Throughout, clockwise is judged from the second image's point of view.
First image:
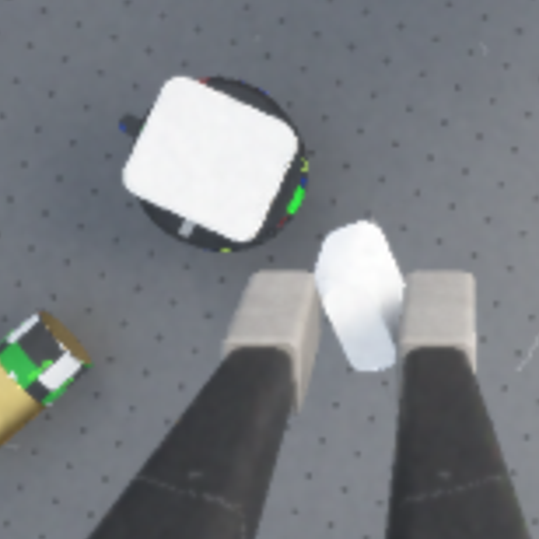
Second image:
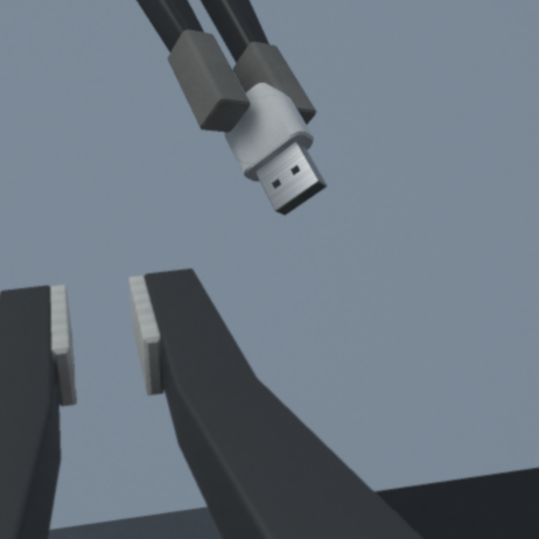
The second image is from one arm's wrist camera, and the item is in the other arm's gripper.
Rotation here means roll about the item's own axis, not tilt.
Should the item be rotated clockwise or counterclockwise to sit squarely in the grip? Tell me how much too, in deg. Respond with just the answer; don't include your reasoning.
counterclockwise, 21 deg

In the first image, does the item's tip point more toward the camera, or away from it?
away

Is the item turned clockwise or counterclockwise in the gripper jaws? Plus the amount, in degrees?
clockwise, 21 deg
